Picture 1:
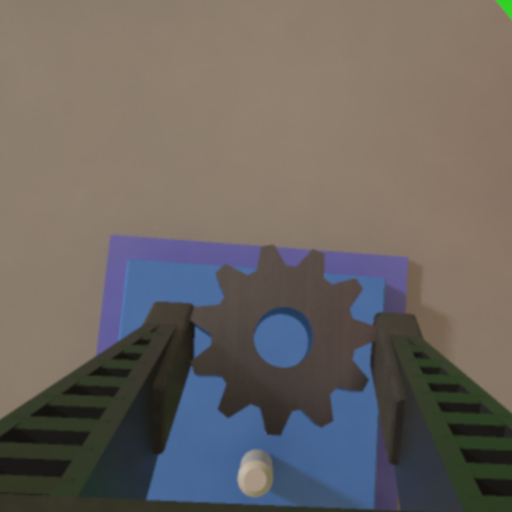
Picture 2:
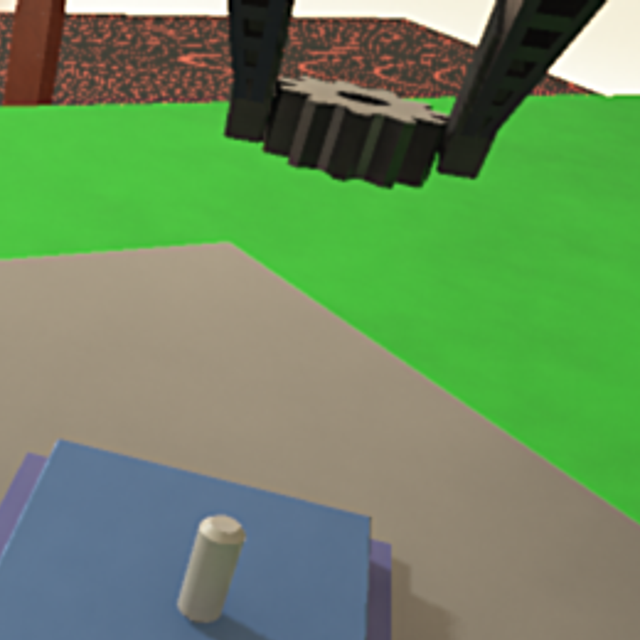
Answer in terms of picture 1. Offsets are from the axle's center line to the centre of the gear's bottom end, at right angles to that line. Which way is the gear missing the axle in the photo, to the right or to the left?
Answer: It's missing it to the right.

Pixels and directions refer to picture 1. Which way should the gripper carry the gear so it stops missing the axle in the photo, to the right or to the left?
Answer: It should carry it to the left.

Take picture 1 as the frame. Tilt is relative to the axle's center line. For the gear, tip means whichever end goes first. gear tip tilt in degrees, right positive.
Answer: -2

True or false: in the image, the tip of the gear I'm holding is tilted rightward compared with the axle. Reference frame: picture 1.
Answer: False

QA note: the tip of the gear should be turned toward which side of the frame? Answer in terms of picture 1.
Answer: Right

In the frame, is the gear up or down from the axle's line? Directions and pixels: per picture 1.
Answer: It's up from the line in the frame.

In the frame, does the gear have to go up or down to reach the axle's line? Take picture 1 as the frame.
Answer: It has to go down in the frame.

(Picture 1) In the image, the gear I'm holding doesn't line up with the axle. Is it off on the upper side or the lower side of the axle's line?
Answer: upper

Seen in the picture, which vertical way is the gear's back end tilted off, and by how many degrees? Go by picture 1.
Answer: Up, 4°
